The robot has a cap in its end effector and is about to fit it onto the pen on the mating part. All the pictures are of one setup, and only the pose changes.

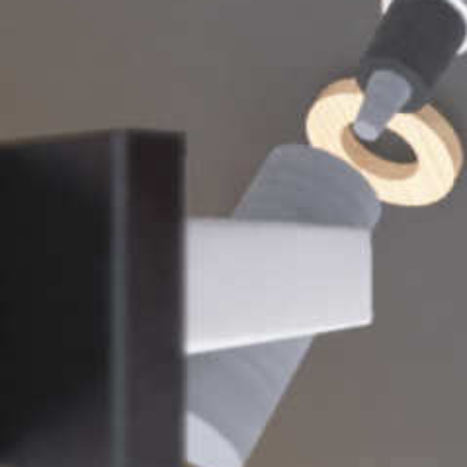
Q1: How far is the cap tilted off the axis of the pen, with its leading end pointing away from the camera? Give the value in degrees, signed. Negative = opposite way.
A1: -3
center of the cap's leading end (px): (324,184)
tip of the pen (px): (365,130)

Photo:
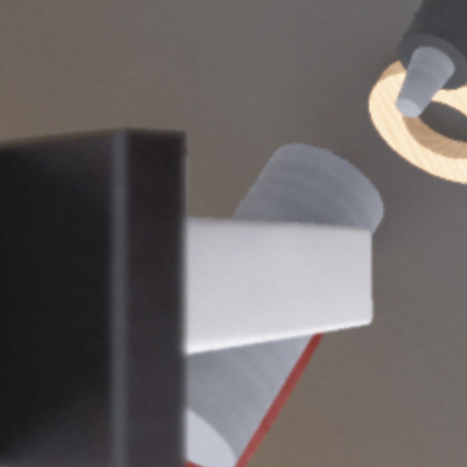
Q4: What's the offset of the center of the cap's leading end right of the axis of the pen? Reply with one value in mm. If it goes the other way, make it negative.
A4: -3.8
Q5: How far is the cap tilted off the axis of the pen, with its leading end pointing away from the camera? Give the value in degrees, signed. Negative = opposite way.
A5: 0
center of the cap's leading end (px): (327,185)
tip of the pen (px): (407,108)

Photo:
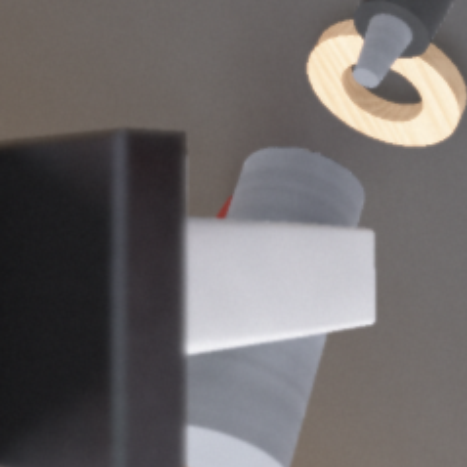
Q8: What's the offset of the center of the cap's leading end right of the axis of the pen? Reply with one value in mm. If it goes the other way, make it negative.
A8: -0.8
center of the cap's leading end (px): (304,181)
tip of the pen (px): (365,78)
